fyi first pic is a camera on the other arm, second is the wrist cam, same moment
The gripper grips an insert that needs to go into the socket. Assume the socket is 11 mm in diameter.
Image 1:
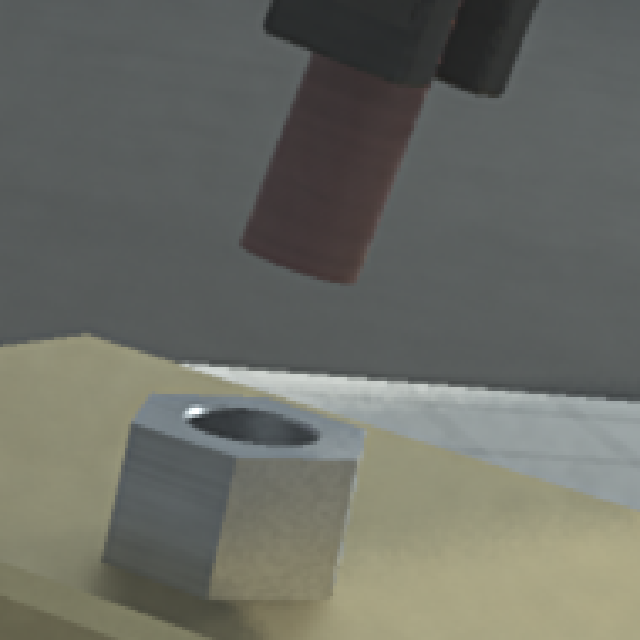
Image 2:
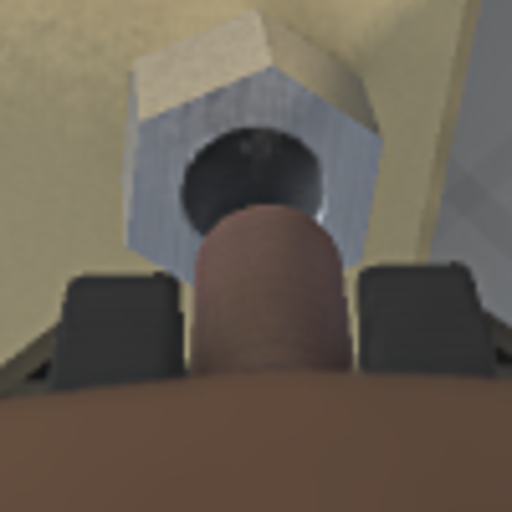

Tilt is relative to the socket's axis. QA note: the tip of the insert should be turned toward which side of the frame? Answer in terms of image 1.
Right

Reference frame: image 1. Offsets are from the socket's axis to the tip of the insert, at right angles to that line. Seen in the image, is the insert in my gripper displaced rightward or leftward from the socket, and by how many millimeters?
Rightward, 0.9 mm

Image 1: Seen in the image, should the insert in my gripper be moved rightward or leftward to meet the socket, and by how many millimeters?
Leftward, 0.9 mm

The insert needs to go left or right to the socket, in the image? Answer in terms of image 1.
Left
